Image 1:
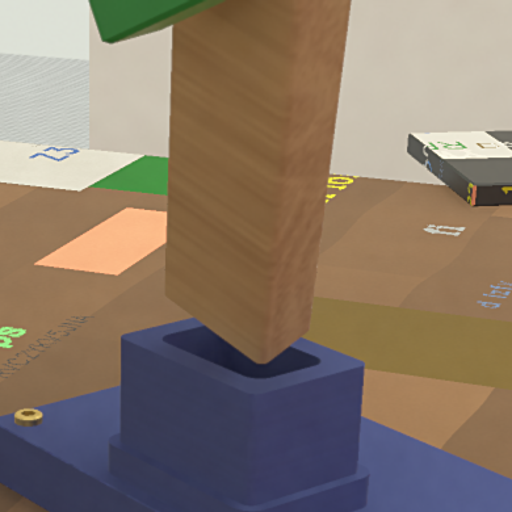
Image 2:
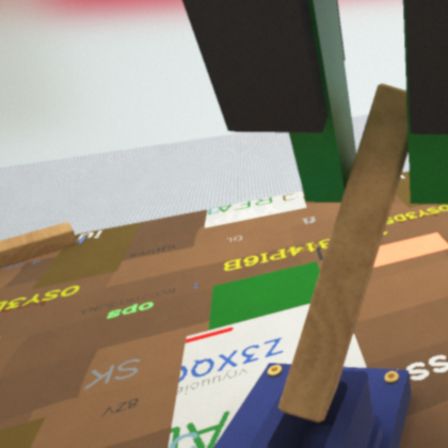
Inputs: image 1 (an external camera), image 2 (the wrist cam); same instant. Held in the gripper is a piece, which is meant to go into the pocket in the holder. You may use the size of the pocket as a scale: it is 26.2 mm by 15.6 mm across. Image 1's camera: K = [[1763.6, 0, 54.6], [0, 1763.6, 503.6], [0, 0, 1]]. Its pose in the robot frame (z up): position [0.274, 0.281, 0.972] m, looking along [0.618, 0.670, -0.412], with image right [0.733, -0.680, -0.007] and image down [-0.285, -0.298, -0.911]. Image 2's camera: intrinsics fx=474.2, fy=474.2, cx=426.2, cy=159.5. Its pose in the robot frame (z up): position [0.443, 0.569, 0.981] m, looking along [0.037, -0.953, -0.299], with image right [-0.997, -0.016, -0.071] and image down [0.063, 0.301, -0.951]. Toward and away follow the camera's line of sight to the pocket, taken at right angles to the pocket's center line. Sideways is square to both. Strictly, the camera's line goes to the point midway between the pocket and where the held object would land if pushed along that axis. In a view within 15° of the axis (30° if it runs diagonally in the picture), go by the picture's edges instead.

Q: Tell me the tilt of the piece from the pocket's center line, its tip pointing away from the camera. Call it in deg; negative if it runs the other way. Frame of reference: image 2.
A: -12

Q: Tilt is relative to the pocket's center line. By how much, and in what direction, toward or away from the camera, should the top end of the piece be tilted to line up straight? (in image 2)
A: 12° toward the camera

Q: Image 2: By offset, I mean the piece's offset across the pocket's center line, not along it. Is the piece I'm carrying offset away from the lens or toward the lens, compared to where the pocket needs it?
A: It's offset toward the lens.

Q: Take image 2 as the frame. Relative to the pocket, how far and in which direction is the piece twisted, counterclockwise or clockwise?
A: It's twisted 7° counterclockwise.

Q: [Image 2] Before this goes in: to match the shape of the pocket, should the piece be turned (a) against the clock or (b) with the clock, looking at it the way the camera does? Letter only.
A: b

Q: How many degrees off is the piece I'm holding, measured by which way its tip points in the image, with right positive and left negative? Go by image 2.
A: -27°

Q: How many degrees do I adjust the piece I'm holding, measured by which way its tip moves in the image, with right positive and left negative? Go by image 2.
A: 27°
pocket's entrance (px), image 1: [240, 349]
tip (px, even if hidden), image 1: [236, 313]
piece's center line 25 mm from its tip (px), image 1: [244, 201]
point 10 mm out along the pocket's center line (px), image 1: [242, 291]
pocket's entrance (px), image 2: [310, 414]
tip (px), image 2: [309, 398]
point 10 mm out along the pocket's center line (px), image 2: [305, 386]
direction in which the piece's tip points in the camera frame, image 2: [-0.29, 0.96, -0.05]
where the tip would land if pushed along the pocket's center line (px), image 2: [312, 416]
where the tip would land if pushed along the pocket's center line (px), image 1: [234, 349]
